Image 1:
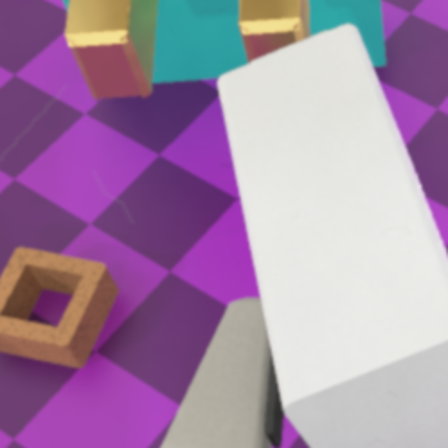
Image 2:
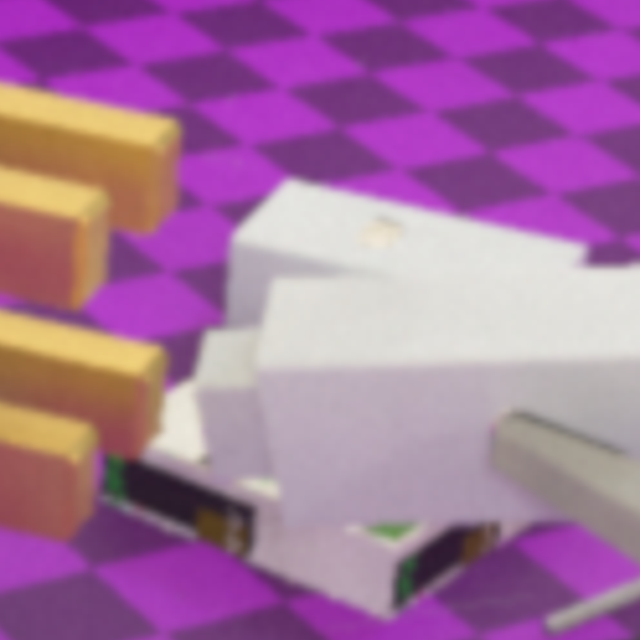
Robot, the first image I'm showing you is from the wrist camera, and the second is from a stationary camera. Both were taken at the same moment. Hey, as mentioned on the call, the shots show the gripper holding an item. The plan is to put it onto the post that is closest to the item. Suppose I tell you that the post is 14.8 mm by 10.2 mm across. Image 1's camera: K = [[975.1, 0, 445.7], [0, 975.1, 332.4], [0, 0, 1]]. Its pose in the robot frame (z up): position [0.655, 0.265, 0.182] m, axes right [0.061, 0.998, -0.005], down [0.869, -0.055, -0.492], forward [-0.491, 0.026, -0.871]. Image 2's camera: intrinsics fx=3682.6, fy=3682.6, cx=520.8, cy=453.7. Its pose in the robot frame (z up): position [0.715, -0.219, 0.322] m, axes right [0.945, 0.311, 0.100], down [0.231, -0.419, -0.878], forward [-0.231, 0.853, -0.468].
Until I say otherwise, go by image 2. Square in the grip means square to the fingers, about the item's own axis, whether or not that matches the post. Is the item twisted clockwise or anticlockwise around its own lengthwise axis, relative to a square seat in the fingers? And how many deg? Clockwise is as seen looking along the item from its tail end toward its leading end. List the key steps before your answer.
Across its leading end, its midline runs from (199, 356) to (219, 454)
Square in the fingers, that would run from (202, 348) to (216, 463)
So it's rolled about 16° anticlockwise
Answer: 16° anticlockwise

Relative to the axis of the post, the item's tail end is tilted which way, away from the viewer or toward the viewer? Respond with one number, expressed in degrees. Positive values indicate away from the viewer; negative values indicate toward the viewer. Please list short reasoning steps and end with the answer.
If it were straight, the item would be seen about 73° from end-on
It's seen about 77° from end-on
Its tail end leans 77 - 73 = 4° away from the viewer, so its leading end points toward the viewer
Answer: +4

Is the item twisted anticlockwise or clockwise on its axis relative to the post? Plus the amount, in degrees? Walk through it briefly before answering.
Across its leading end, its midline runs from (199, 356) to (219, 454)
Matched to the post, that would run from (201, 349) to (217, 462)
So it's rolled about 13° anticlockwise
Answer: 13° anticlockwise

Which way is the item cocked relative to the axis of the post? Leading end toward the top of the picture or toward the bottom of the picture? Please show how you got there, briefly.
Leading end at (209, 406)
50 mm back along its center line: (534, 396)
If it were straight, that would be at (522, 477)
The difference has a component of 82.3 px toward the top of the picture
At about 6.65 px/mm, that's 82.3 / 6.65 = 12.4 mm
Its tail end leans asin(12.4 / 50) = 14° that way, so its leading end points toward the bottom of the picture
Answer: down

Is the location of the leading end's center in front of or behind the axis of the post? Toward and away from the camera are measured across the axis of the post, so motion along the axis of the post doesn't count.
behind

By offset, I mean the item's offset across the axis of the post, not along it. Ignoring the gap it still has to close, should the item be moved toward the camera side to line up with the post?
Yes
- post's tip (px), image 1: (276, 59)
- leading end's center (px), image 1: (311, 90)
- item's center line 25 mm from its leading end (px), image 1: (340, 186)
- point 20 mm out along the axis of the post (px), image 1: (278, 151)
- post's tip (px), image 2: (155, 405)
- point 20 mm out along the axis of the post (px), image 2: (280, 434)
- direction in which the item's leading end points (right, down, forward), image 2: [-0.99, 0.03, 0.13]
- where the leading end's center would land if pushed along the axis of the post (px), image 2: (168, 396)
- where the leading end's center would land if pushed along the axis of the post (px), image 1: (309, 61)

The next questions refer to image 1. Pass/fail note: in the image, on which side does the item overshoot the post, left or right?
Right

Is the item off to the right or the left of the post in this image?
The right
